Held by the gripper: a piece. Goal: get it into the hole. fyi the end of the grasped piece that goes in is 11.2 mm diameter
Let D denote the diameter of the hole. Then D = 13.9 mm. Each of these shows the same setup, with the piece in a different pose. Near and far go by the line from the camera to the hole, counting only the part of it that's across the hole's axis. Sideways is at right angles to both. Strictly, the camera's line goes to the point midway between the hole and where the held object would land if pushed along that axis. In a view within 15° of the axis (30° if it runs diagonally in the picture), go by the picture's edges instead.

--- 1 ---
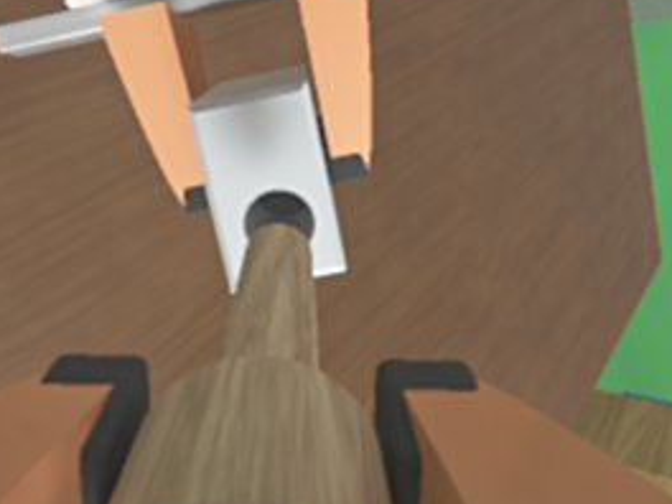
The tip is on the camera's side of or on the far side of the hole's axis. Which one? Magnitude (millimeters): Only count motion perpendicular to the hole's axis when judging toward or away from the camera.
camera's side, 0.2 mm
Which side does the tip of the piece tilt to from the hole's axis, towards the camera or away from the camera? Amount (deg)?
0°
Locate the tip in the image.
[278, 257]
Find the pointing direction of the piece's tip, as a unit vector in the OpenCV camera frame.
[0.01, -0.20, 0.98]

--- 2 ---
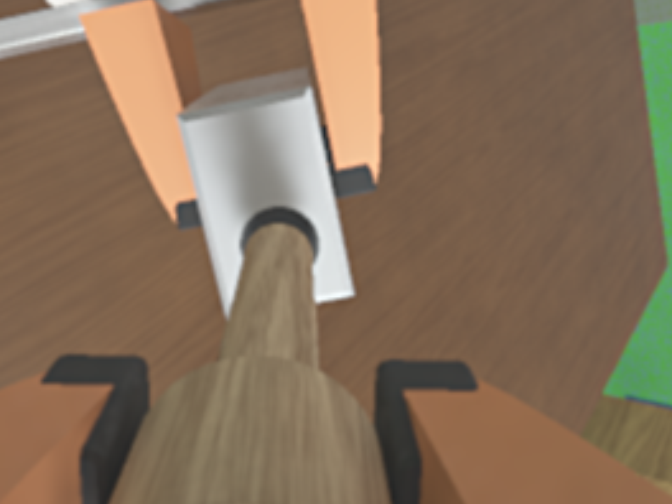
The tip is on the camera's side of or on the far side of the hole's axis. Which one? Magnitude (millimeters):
0.0 mm
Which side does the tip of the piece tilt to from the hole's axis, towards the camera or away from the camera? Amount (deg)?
0°
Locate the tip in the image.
[278, 257]
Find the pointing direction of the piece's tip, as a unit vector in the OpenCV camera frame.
[0.01, -0.20, 0.98]

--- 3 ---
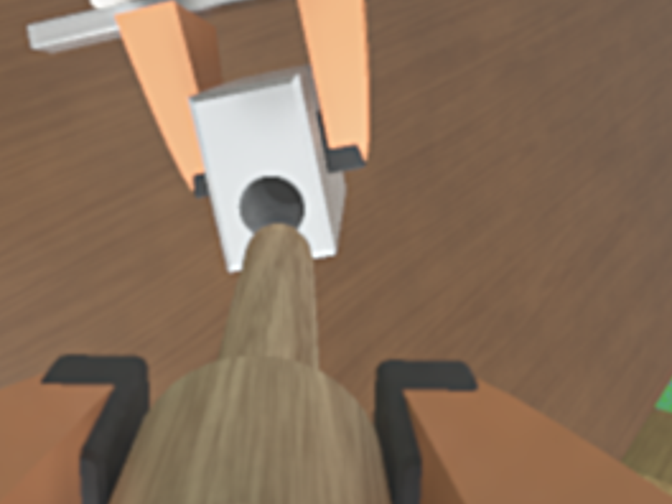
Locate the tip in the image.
[278, 257]
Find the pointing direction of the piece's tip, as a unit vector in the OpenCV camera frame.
[0.01, -0.20, 0.98]

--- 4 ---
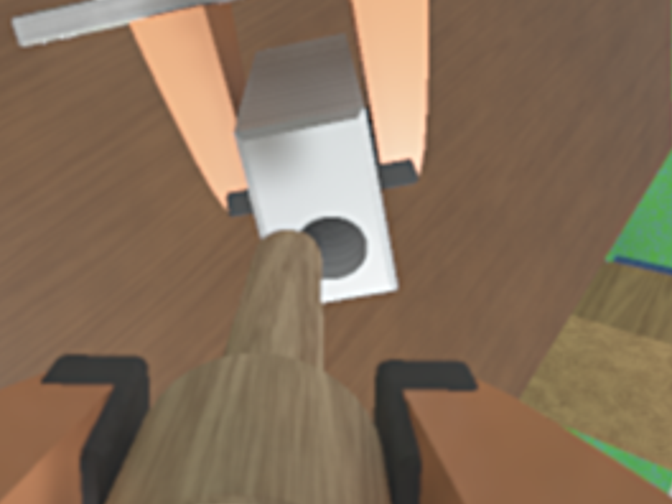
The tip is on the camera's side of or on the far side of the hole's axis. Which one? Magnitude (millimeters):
camera's side, 5.5 mm
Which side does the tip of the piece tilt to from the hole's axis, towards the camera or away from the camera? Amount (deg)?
away, 13°
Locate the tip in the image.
[287, 261]
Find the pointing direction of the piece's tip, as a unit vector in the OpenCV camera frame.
[0.03, -0.18, 0.98]

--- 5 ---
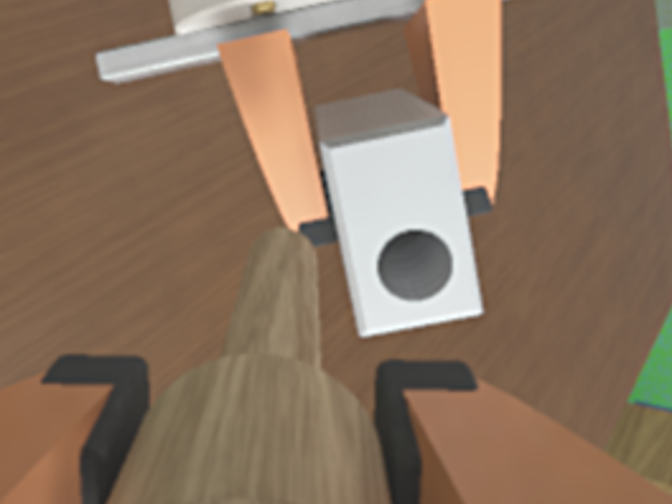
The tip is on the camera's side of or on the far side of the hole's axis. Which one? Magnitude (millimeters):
camera's side, 9.6 mm
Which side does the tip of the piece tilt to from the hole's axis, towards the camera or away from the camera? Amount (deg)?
away, 1°
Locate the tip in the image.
[282, 260]
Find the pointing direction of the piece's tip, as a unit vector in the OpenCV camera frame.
[0.02, -0.19, 0.98]

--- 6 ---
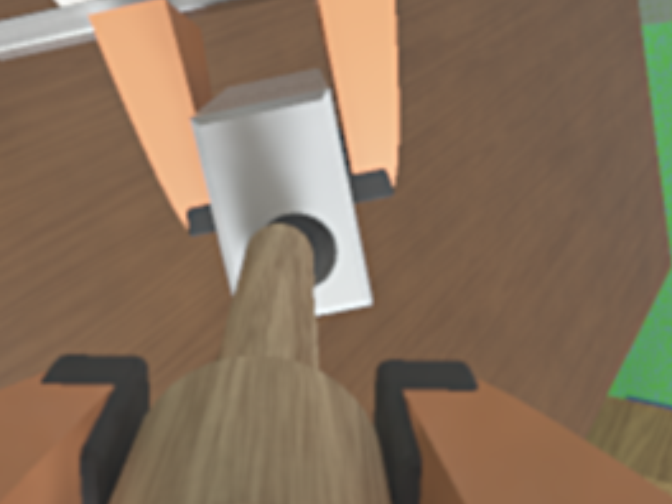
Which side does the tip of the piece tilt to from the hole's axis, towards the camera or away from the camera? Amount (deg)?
0°
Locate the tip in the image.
[278, 257]
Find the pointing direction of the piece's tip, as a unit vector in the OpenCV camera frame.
[0.01, -0.20, 0.98]

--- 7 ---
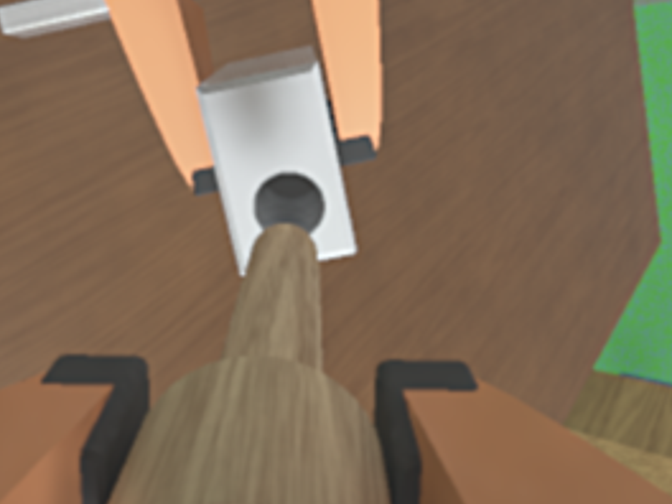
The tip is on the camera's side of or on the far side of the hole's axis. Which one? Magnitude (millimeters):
far side, 2.9 mm
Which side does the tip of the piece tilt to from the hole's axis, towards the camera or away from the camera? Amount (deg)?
away, 1°
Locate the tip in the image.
[284, 256]
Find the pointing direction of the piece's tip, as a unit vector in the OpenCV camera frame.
[0.03, -0.20, 0.98]

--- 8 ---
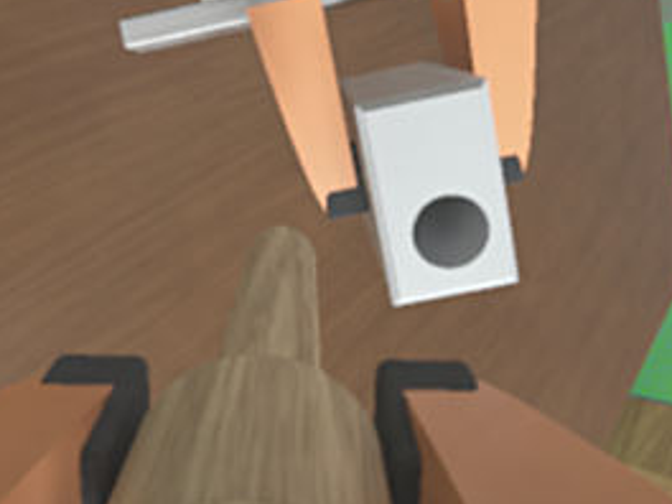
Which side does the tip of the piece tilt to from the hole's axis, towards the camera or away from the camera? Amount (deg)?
away, 1°
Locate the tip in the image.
[280, 259]
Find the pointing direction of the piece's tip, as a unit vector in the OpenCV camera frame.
[0.02, -0.19, 0.98]
